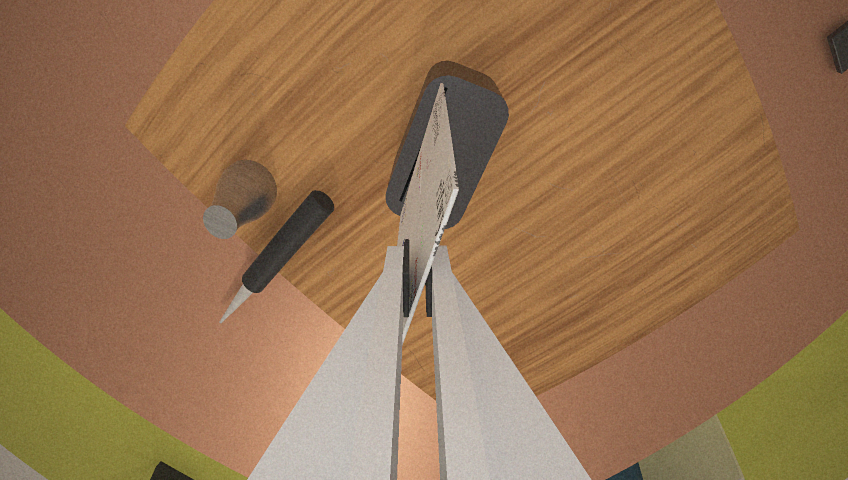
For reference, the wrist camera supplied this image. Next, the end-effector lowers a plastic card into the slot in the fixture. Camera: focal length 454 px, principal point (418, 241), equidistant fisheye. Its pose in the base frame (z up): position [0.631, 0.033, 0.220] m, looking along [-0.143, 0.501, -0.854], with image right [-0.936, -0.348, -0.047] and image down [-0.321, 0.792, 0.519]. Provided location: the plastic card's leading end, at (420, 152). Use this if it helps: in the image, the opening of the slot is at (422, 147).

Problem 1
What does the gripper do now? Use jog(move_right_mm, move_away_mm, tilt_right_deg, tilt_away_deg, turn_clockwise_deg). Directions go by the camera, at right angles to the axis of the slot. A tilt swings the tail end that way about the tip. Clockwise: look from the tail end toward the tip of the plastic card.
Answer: jog(0.4, 6.0, -2, 0, 5)
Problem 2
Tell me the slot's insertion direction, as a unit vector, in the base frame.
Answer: [0.00, 0.00, -1.00]
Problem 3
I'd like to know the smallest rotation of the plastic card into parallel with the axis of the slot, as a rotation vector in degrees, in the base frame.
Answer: [0, 2, 0]
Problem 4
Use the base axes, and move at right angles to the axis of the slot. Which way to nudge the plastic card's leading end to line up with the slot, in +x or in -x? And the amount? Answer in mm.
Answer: -x, 1.8 mm
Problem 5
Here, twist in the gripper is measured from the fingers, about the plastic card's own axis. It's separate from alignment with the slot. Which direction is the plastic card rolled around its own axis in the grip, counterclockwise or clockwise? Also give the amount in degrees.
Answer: Clockwise, 16 degrees
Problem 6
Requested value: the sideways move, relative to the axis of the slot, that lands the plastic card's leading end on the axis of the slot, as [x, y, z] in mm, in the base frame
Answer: [-1.8, 5.7, 0.0]
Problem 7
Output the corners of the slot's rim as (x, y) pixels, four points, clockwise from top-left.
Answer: (443, 89), (447, 90), (402, 199), (399, 198)
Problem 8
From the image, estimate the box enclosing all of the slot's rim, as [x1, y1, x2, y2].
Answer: [399, 89, 447, 199]
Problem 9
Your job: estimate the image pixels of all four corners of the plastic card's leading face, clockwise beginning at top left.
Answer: (439, 86), (442, 87), (403, 212), (401, 211)
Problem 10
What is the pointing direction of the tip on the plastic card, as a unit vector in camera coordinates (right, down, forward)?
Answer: [0.02, -0.53, 0.85]
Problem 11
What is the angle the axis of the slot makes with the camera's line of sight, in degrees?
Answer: 19 degrees
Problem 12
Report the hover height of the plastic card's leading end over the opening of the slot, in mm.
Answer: 23.5 mm
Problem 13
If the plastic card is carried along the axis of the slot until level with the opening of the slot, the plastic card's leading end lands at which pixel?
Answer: (422, 133)
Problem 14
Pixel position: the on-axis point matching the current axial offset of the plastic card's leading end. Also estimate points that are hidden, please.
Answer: (419, 168)
